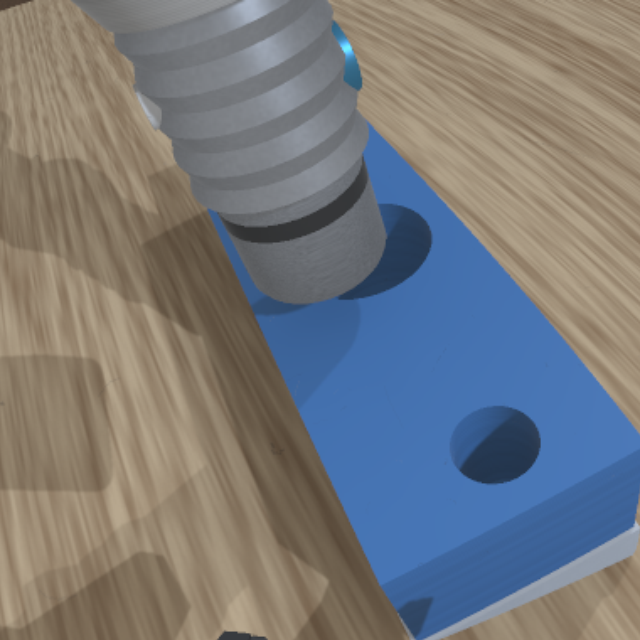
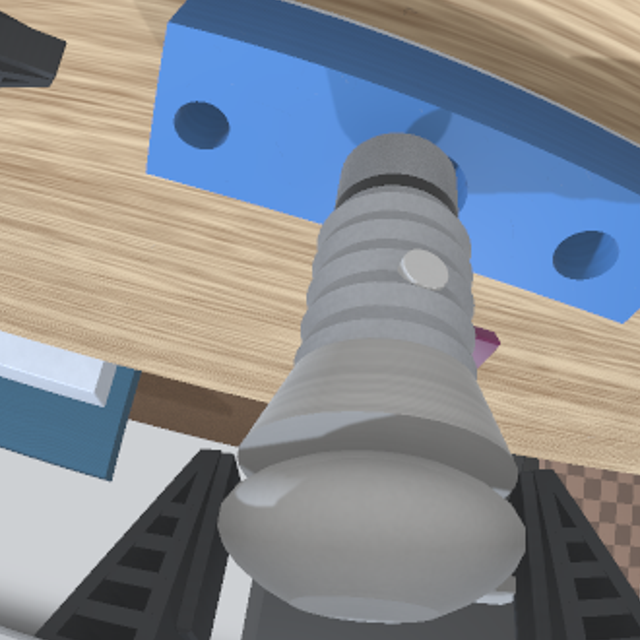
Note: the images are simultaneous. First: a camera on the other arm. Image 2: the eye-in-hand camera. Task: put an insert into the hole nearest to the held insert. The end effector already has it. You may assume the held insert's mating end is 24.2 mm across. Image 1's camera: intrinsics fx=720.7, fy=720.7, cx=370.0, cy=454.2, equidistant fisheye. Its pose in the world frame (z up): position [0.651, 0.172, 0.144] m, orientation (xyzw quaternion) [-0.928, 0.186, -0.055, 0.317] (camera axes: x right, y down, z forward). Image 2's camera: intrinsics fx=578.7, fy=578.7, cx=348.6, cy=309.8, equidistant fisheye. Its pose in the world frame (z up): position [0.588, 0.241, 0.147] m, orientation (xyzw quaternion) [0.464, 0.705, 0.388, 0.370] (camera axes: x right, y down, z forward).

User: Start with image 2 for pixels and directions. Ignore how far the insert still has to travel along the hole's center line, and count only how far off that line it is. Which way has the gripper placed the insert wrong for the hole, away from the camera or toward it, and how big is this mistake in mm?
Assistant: Toward the camera, 10.6 mm.

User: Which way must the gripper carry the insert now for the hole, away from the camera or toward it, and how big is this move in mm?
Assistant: Away from the camera, 10.6 mm.

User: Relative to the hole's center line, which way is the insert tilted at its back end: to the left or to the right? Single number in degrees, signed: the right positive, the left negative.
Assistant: -1
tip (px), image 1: (318, 254)
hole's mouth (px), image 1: (362, 248)
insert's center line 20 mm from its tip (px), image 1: (281, 163)
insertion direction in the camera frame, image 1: [0.24, 0.51, 0.82]
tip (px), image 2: (398, 178)
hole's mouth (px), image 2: (411, 191)
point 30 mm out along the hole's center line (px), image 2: (410, 287)
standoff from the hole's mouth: 8.8 mm
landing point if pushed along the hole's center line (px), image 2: (399, 154)
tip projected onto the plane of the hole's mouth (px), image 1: (332, 289)
